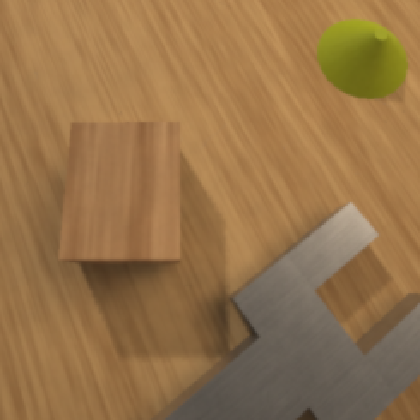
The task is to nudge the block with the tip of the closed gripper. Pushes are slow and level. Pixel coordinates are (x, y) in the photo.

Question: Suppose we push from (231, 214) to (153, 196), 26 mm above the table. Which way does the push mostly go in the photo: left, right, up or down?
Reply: left

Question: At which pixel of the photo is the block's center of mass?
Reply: (127, 195)

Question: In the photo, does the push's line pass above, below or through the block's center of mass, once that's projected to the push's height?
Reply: Through it

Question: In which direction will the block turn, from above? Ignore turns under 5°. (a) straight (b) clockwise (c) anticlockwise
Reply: a
